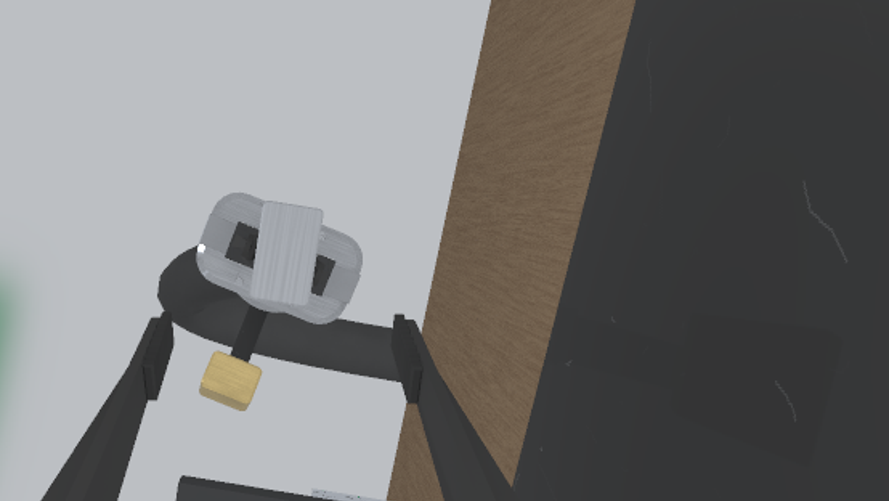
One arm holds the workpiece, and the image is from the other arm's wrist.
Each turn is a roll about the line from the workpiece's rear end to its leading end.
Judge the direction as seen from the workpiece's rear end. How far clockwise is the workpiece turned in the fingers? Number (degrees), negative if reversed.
+13
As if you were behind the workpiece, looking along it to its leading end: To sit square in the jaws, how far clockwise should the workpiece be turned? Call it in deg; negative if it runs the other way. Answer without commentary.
-13
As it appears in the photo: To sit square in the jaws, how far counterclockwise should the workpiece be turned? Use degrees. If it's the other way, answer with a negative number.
-13
